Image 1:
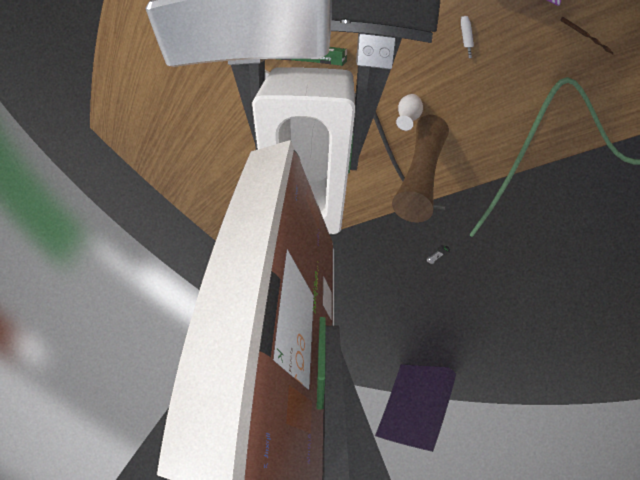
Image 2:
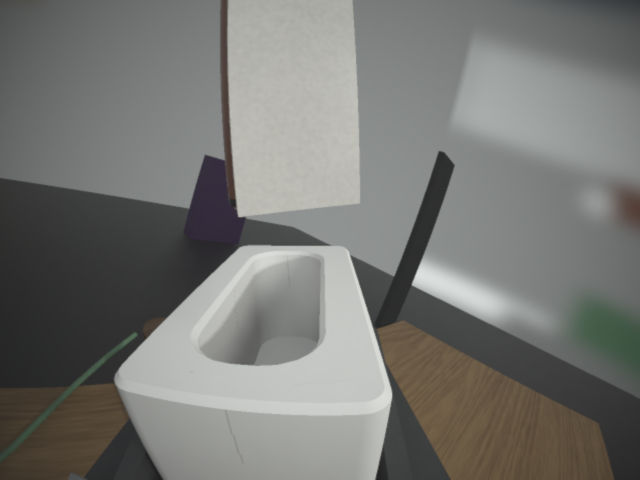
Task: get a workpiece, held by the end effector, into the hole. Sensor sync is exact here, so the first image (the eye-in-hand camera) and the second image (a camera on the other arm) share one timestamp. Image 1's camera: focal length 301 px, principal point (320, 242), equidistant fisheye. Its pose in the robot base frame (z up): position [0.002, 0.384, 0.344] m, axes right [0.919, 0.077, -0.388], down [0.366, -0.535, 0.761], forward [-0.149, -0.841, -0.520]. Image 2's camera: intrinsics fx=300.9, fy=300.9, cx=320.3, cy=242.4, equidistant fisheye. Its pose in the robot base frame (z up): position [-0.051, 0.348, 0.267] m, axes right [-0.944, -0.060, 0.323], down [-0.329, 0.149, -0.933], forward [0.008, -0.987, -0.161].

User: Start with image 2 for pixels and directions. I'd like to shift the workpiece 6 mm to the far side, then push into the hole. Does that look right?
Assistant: No. Swing the workpiece's back end 3 deg right and 5 deg to the far side, pivoting on its tip. Roll it 18 deg clockwise, as seen from its back end. Then make that move, and slide it straight in.
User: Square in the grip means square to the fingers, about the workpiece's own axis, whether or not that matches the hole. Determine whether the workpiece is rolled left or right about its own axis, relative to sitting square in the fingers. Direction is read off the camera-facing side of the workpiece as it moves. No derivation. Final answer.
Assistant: Right
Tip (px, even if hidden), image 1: (297, 207)
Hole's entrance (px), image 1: (303, 177)
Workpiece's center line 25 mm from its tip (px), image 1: (292, 248)
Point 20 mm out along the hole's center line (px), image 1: (299, 203)
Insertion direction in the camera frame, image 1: [0.07, -0.79, 0.61]
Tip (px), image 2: (266, 182)
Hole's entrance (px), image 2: (275, 284)
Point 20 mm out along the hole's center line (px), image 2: (272, 212)
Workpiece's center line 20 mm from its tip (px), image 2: (262, 99)
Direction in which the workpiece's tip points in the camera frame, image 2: [0.04, 0.94, 0.33]
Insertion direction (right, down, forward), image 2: [0.00, 0.97, 0.23]
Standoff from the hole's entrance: 28 mm
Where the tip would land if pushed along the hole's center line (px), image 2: (271, 293)
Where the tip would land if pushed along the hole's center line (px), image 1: (304, 168)
